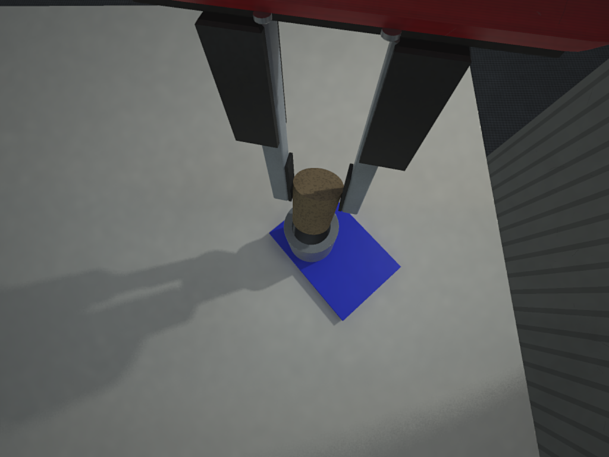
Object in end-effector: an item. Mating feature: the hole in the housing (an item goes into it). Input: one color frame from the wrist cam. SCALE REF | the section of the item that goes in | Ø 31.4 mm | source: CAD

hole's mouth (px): [311, 225]
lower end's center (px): [311, 219]
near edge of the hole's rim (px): [311, 244]
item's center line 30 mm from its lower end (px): [317, 189]
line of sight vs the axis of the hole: 16.3°
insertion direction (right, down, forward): [0.03, 0.27, 0.96]
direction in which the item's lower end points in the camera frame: [-0.11, 0.64, 0.76]

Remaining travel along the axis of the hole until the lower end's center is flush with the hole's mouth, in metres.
Unclear from this far: roughly 0.012 to 0.033 m. A closer look would help.
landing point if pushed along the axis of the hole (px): [311, 225]
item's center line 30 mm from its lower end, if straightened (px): [311, 205]
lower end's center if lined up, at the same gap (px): [311, 219]

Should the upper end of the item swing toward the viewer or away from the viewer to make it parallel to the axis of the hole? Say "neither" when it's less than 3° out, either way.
toward

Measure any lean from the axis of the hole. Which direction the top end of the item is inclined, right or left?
It is inclined to the right.
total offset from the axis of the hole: 0.000 m
